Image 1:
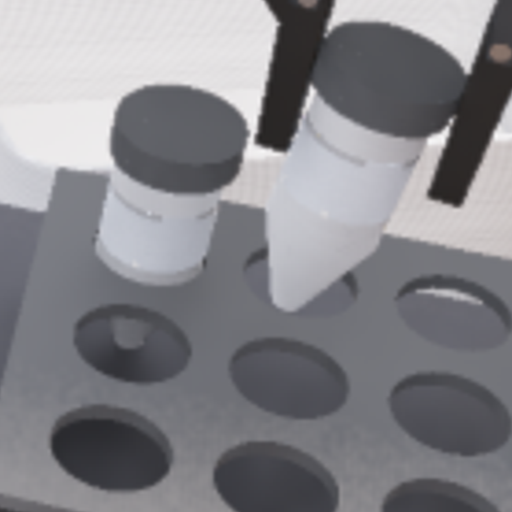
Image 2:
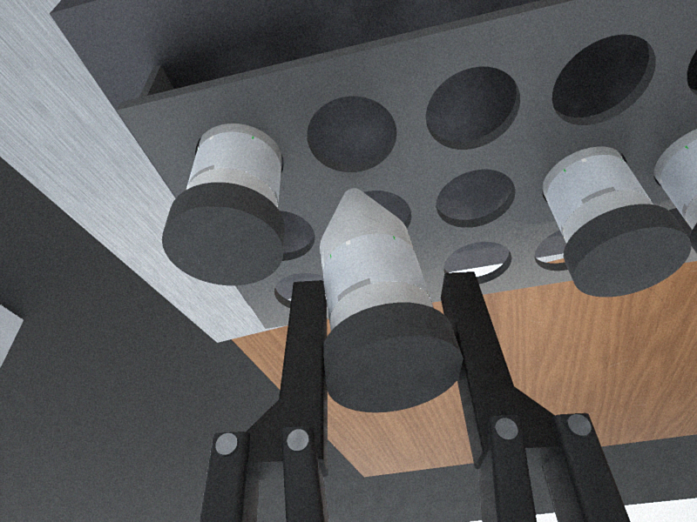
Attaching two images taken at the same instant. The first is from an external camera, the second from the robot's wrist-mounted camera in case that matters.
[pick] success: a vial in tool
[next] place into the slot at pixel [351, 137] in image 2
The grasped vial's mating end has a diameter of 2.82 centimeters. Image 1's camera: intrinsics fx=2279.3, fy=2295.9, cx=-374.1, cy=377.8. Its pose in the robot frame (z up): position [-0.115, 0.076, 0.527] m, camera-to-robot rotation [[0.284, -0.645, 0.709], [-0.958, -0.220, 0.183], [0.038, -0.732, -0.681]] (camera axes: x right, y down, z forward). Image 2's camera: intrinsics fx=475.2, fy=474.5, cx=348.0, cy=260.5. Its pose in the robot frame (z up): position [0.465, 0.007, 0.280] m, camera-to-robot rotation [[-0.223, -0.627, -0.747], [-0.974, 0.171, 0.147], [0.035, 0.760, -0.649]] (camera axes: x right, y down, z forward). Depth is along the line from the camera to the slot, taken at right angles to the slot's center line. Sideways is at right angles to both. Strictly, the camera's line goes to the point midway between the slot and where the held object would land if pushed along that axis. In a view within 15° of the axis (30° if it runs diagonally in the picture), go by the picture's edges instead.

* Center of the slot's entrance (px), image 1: (300, 280)
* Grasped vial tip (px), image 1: (285, 302)
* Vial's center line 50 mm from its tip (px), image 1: (359, 142)
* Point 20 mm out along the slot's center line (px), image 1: (319, 220)
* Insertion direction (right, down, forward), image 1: [-0.04, 0.73, 0.68]
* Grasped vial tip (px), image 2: (353, 196)
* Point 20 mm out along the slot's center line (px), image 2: (354, 176)
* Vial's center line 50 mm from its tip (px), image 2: (378, 305)
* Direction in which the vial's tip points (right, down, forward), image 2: [-0.13, -0.70, 0.70]
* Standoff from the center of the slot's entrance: 7.1 mm
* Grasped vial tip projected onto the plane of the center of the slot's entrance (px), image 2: (352, 183)
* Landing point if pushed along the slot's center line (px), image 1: (278, 323)
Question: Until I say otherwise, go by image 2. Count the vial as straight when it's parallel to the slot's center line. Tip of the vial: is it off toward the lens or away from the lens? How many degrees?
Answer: Away from the lens, 4°
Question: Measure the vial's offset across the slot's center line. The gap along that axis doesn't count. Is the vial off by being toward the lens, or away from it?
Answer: Away from the lens, 19.7 mm.
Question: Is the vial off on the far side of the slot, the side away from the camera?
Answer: Yes
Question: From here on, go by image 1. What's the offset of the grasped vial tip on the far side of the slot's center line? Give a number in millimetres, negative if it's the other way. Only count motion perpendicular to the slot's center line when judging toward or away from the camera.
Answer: -19.6
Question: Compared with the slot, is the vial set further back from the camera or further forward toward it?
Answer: Further forward
